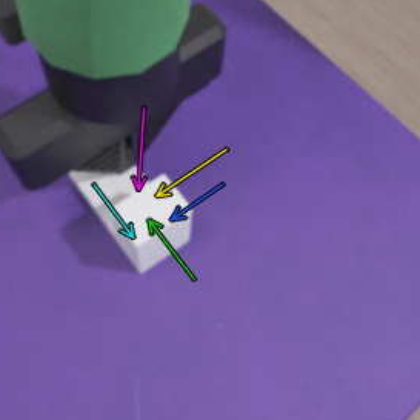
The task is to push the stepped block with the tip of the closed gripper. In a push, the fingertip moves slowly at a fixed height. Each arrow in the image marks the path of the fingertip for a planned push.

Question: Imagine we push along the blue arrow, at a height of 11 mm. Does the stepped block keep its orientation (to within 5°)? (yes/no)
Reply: no
